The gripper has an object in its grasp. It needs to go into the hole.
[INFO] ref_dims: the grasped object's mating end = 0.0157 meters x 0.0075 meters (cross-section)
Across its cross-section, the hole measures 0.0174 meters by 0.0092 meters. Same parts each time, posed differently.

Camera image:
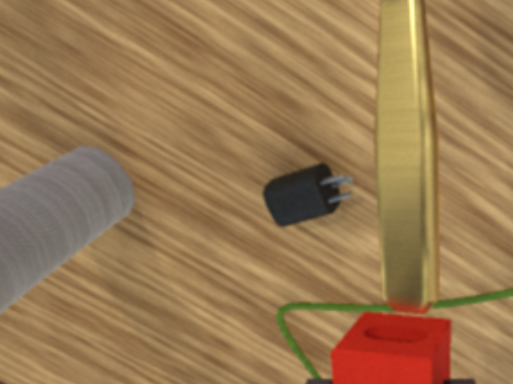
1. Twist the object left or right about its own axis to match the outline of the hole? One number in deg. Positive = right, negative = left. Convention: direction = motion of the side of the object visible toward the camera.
7.8
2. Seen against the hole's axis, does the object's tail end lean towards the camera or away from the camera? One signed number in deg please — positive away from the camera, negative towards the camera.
2.8
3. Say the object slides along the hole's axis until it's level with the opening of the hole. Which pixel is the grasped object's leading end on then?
x=410, y=335

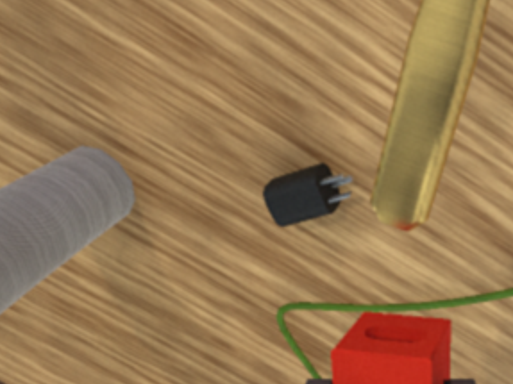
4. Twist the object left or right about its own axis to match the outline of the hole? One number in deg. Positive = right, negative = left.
0.0
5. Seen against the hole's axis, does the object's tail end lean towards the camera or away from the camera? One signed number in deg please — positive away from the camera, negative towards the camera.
-11.9
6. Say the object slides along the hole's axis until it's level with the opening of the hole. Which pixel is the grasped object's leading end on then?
x=397, y=323

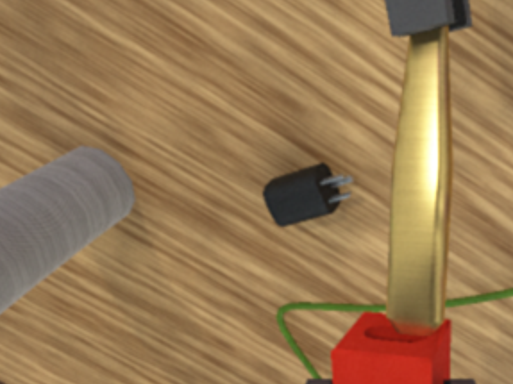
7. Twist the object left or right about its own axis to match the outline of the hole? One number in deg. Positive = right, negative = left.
2.6
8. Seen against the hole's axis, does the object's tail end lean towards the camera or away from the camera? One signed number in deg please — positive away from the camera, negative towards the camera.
13.2
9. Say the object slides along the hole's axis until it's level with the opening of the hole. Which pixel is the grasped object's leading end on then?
x=414, y=335

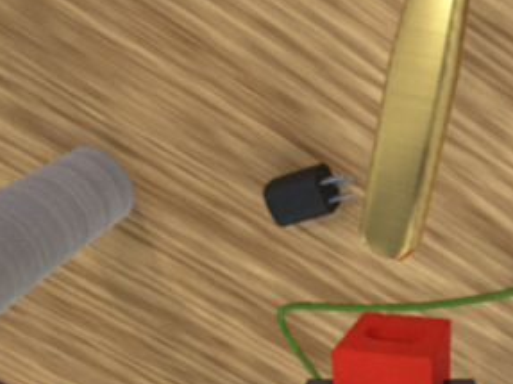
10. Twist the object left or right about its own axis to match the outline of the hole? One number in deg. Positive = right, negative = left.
3.4
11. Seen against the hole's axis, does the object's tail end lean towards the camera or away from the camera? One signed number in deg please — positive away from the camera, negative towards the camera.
-1.8
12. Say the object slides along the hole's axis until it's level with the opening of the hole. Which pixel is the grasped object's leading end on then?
x=388, y=340

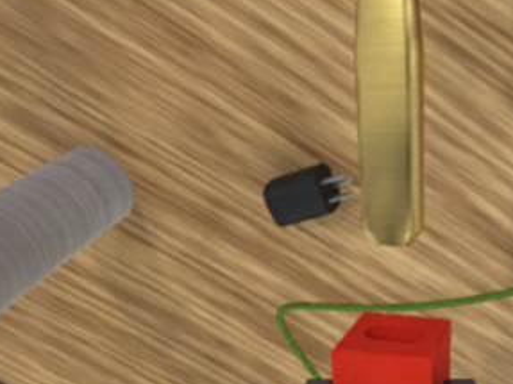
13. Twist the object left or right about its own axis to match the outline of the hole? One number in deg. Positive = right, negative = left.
0.0
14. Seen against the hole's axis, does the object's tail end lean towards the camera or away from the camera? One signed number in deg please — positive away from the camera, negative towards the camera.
0.0
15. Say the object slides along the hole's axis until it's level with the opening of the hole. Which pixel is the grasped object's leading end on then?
x=395, y=333

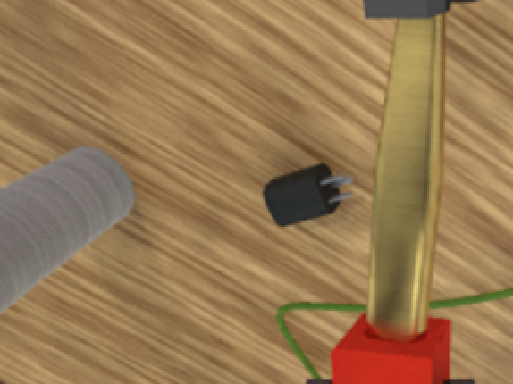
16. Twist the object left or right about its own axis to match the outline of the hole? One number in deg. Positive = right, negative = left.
1.0
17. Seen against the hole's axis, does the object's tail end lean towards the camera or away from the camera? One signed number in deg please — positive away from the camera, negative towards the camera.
-7.3
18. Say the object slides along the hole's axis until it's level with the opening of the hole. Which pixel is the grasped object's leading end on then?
x=395, y=341
